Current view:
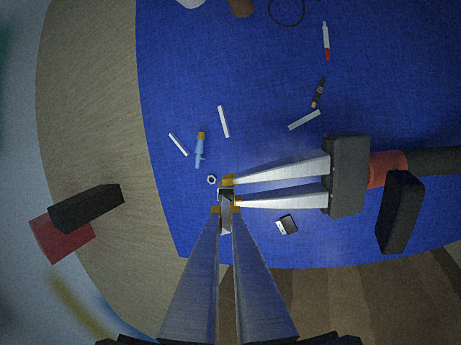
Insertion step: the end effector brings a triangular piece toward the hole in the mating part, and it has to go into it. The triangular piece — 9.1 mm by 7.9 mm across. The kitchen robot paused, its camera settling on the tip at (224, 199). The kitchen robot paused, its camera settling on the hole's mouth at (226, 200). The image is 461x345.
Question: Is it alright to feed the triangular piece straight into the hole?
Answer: No. Twist the triangular piece 7.9° anticlockwise, as seen from its back end. Move the triangular piece 0.2 cm to the right and 0.3 cm away from the viewer. Then slide it straight in.
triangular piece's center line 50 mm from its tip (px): (224, 228)
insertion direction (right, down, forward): [-0.03, -0.34, 0.94]
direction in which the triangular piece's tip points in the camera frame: [-0.03, -0.34, 0.94]
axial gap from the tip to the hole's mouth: 0.3 cm
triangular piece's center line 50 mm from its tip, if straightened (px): (224, 228)
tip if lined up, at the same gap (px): (226, 201)
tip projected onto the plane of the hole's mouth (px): (224, 198)
